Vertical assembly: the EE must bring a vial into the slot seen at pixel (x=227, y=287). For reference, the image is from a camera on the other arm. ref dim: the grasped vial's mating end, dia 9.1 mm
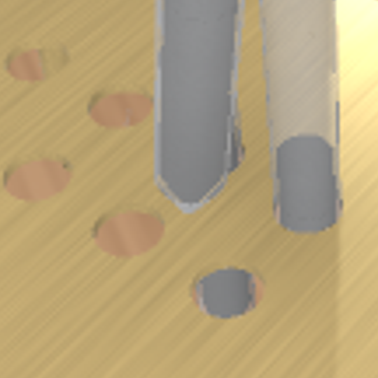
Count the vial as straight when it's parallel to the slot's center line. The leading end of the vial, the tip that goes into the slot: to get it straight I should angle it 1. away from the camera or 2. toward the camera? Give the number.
2
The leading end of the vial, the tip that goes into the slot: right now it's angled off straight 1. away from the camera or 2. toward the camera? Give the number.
1
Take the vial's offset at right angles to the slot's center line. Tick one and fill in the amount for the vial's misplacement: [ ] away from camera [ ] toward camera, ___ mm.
Away from camera, 6 mm
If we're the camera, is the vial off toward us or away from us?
away from us
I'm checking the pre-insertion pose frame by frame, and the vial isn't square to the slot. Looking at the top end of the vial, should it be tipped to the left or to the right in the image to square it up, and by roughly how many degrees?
To the left, about 6°
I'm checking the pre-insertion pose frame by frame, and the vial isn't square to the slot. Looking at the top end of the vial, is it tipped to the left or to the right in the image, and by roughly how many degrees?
To the right, about 6°
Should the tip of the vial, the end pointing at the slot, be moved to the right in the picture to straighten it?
Yes
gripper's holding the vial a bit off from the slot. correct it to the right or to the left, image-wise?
to the right
